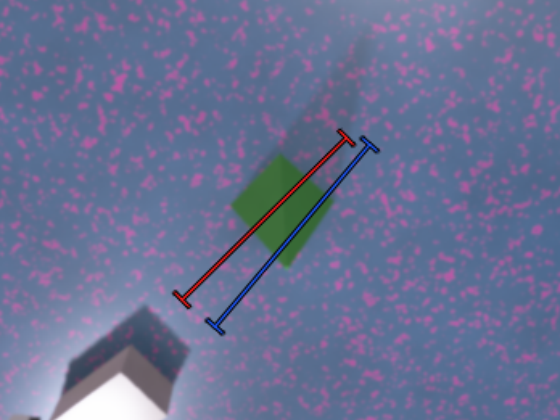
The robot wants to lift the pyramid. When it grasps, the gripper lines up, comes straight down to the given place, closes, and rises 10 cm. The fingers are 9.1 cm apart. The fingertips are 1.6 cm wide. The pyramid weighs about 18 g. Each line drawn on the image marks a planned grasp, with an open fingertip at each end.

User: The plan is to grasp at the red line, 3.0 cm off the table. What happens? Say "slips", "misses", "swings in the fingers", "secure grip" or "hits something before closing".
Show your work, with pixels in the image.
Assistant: Open fingertips: (182, 299) and (346, 137)
Way in: clear.
The fingers overlap it by 2.7 cm from their tips.
Width at the pads: 1.5 cm
Once gripped, the pads press on it about 15° from head-on.
Weight: about 18 g
Center of mass: (283, 217), 0.5 cm horizontally from the middle of where it's gripped
The pads can hold that.
Answer: secure grip
